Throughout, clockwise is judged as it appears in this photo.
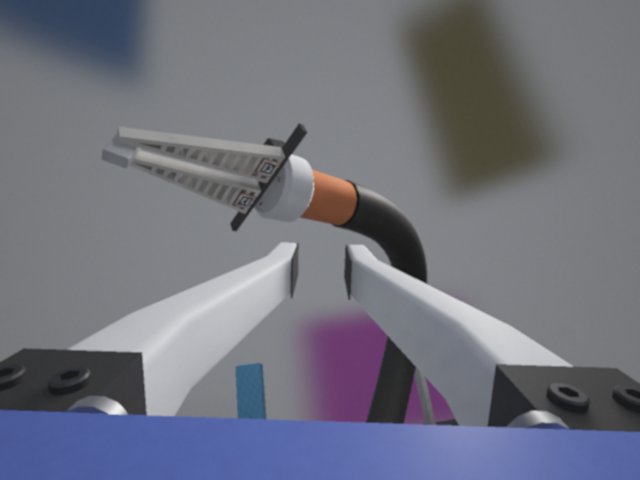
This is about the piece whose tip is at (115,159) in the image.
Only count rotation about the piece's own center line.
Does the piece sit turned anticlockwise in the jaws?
Yes
